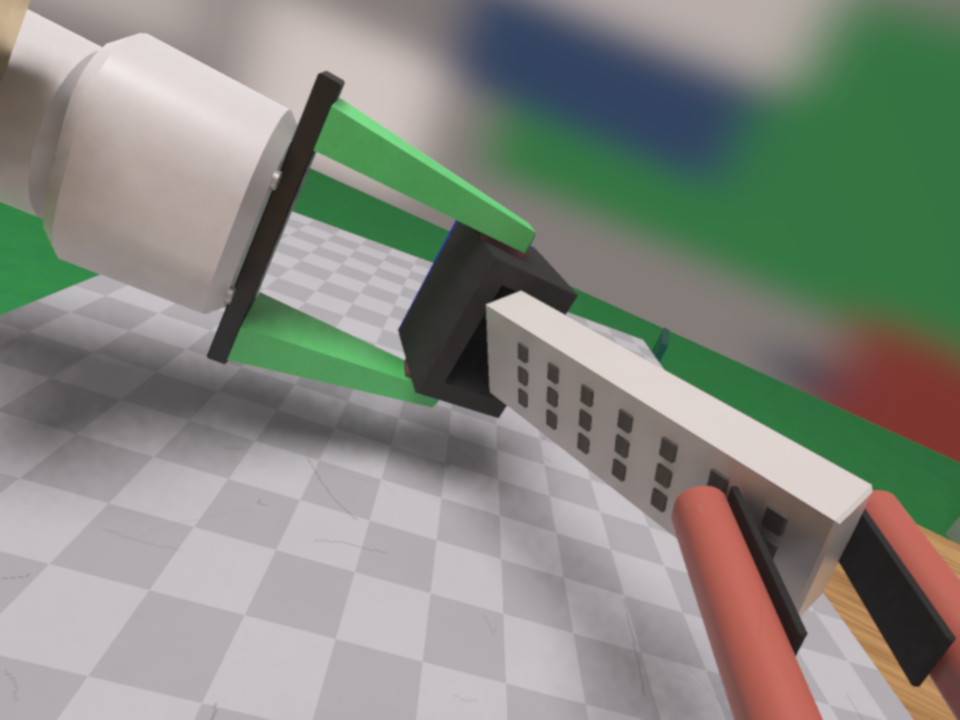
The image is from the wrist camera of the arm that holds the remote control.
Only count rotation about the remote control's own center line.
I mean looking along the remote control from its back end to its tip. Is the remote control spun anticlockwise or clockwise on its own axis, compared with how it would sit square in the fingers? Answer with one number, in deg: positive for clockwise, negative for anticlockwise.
-3
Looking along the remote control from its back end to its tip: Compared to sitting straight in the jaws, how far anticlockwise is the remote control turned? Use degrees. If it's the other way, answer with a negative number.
3
